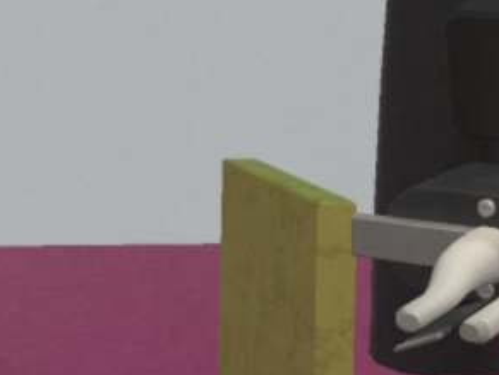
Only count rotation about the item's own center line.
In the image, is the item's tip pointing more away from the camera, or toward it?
toward
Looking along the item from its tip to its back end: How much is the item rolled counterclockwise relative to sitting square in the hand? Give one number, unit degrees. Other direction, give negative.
25
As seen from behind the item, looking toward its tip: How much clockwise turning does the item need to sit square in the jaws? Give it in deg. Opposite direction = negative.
-25
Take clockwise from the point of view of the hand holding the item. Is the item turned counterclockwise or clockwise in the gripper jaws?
clockwise
